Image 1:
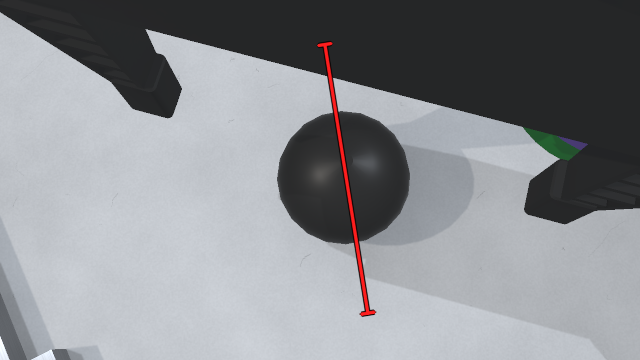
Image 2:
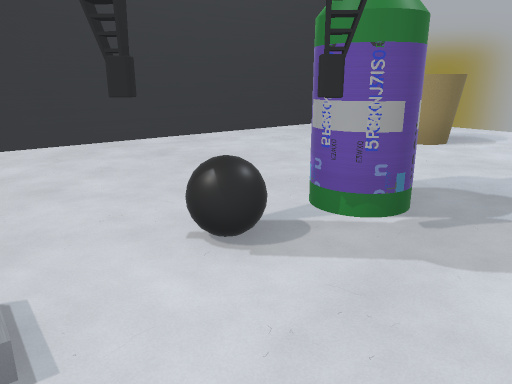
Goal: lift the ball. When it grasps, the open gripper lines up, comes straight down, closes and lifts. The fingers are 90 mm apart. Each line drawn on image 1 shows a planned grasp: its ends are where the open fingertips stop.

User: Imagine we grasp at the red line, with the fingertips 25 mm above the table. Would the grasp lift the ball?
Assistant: Yes.
